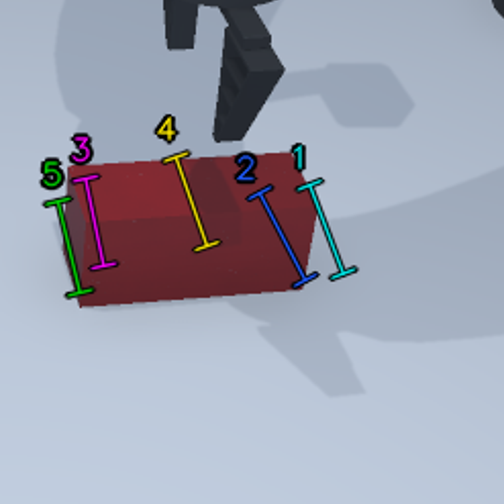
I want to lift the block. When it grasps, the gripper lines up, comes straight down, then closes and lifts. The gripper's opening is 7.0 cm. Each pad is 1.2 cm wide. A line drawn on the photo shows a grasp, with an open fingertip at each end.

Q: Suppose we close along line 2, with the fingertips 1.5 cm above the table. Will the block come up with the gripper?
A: Yes
